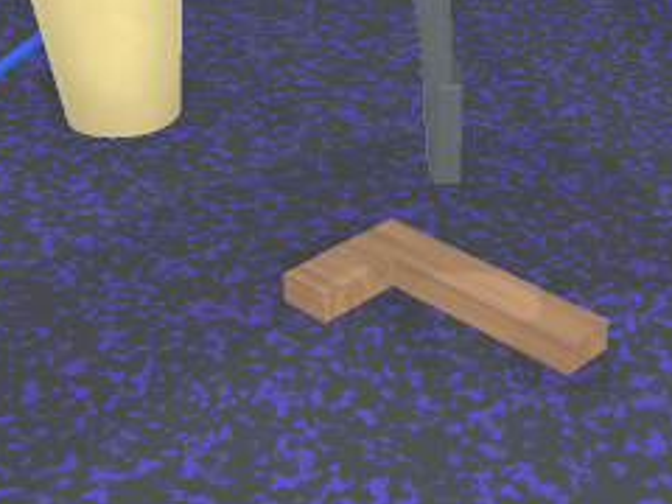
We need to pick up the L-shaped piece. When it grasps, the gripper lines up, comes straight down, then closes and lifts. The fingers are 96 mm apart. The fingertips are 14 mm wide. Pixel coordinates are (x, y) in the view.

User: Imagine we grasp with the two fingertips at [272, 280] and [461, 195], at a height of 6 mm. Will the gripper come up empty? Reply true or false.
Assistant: true
